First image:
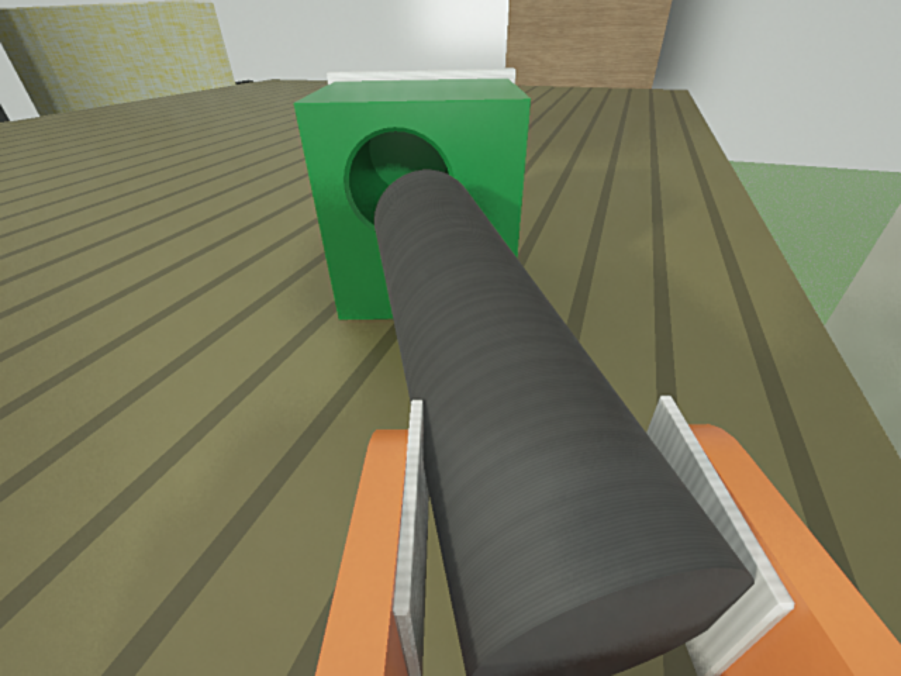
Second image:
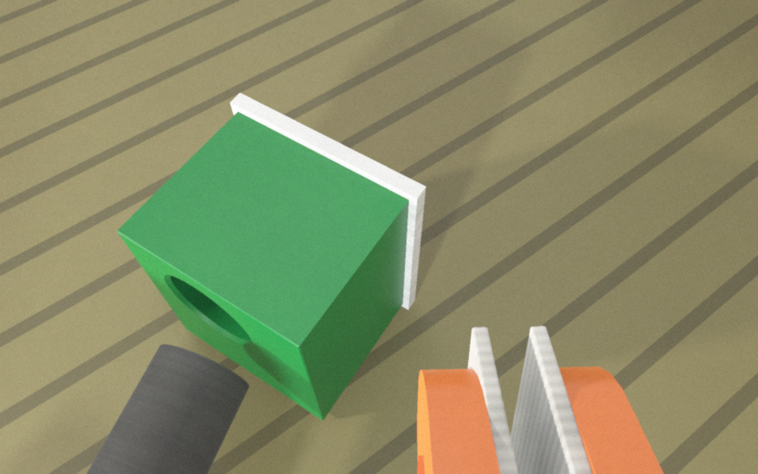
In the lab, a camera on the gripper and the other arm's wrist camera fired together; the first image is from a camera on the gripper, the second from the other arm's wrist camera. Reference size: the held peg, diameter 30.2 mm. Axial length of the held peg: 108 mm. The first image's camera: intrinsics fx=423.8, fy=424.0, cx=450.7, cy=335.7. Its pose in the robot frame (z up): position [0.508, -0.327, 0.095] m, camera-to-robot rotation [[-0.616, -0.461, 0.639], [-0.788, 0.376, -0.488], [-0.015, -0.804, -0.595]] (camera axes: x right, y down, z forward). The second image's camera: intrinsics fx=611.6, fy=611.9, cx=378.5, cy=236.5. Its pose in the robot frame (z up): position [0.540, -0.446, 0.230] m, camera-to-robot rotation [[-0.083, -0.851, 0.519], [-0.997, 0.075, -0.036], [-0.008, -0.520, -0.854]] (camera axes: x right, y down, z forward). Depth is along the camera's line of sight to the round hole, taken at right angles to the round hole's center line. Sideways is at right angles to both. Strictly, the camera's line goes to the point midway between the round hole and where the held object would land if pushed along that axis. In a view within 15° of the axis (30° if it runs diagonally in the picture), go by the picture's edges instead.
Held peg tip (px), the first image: (425, 222)
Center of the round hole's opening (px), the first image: (399, 187)
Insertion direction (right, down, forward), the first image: [-0.01, -0.59, 0.80]
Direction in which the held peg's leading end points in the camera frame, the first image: [-0.22, -0.60, 0.77]
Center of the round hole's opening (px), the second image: (208, 311)
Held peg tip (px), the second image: (204, 367)
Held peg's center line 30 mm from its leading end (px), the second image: (154, 462)
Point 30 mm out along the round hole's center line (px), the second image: (140, 390)
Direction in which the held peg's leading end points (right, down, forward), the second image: [0.35, -0.82, 0.46]
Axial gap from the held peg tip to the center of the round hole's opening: 13.6 mm
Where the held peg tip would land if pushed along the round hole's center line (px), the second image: (232, 332)
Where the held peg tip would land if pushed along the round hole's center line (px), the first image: (427, 206)
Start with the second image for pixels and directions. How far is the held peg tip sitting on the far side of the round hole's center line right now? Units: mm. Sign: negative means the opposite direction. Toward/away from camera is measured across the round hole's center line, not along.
1.8
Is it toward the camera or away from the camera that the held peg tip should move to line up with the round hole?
Toward
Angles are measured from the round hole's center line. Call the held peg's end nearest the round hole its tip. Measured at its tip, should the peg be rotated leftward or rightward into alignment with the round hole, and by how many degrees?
Rightward, 12°
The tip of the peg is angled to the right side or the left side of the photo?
It is angled to the left side.
